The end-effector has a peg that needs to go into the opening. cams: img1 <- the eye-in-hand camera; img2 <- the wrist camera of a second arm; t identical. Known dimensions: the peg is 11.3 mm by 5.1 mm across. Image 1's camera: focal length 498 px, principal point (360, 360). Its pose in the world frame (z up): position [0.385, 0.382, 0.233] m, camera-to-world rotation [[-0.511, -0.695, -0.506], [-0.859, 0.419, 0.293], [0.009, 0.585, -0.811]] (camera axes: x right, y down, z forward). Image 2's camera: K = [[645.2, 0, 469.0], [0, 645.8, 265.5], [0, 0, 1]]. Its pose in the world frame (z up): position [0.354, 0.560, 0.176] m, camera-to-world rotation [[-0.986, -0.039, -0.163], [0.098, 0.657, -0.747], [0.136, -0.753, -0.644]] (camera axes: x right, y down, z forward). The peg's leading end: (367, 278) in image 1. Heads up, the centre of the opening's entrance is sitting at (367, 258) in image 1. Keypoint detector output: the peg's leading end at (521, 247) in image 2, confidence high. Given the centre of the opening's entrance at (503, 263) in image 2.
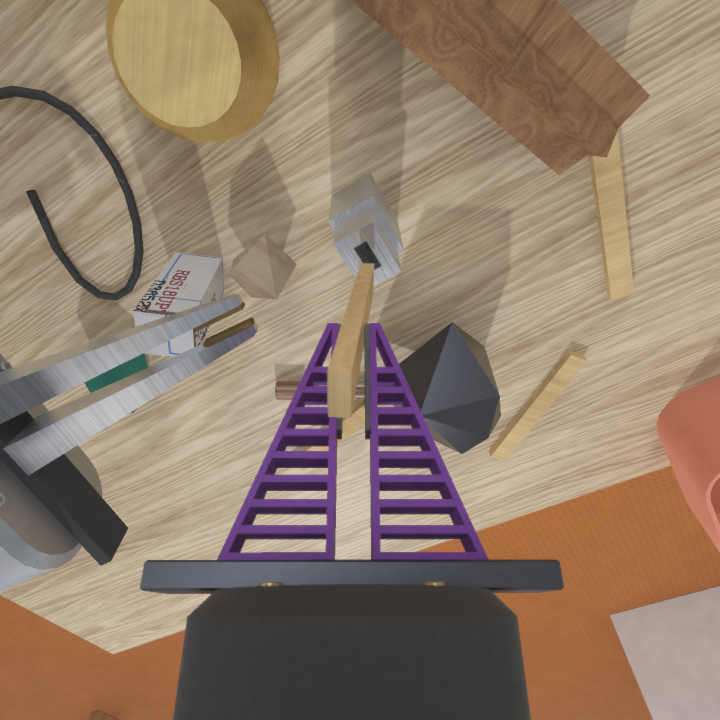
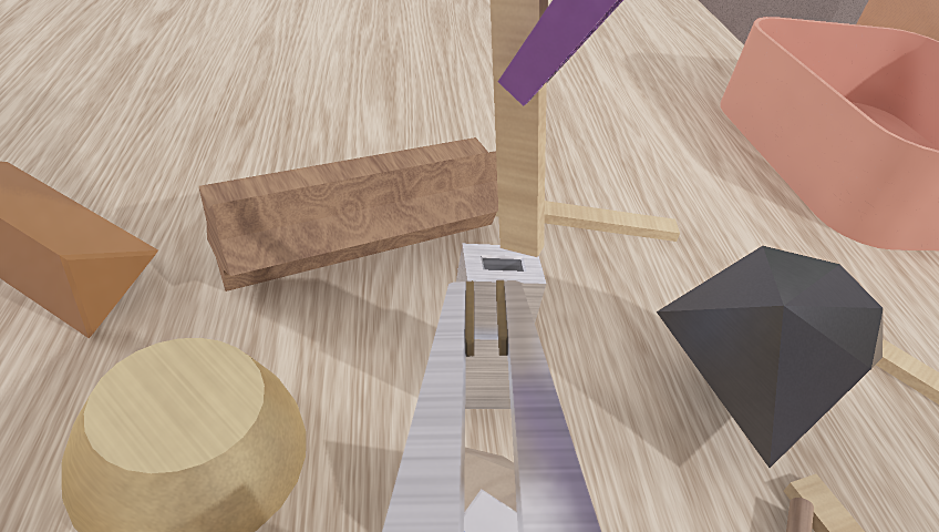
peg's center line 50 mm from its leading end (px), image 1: (355, 328)
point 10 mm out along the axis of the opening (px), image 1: (368, 269)
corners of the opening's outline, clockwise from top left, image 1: (353, 249), (366, 242), (381, 266), (369, 273)
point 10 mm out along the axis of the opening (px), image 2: (509, 236)
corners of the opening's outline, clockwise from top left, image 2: (482, 256), (521, 257), (524, 270), (484, 268)
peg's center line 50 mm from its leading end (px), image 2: (519, 80)
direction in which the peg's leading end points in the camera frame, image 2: [0.06, 0.76, 0.65]
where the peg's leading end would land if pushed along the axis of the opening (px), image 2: (516, 269)
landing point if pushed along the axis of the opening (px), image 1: (366, 268)
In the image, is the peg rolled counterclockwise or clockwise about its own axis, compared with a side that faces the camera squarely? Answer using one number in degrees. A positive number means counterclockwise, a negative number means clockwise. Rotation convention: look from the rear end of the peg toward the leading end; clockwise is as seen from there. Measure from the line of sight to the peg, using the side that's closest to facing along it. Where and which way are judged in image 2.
-23
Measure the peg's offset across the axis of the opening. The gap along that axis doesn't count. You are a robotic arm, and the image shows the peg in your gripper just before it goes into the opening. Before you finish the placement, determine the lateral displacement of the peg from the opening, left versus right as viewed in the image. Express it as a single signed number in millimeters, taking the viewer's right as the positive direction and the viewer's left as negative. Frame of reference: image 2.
+4.2 mm
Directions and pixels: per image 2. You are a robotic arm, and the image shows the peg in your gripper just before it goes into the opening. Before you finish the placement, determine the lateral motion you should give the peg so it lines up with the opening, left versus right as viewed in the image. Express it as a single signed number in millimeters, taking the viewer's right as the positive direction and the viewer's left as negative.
-4.2 mm
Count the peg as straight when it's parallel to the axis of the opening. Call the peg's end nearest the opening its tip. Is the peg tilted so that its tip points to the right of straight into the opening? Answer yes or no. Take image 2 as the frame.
yes
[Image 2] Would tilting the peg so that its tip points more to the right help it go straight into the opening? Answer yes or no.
no
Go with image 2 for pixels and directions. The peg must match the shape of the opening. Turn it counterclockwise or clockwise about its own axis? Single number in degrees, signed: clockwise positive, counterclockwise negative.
-31
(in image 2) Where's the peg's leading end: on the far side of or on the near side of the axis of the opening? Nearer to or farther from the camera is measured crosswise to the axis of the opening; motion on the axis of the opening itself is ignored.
near side
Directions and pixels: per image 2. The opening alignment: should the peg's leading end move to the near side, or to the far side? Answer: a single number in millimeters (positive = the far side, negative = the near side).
1.5
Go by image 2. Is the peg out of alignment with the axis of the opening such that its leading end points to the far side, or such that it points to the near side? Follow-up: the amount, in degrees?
far side, 3 deg
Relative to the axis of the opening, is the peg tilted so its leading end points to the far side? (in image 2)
yes
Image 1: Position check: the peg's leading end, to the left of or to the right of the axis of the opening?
left
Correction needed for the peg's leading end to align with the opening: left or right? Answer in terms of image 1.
right
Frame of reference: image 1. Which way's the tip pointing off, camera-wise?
Away from the camera.
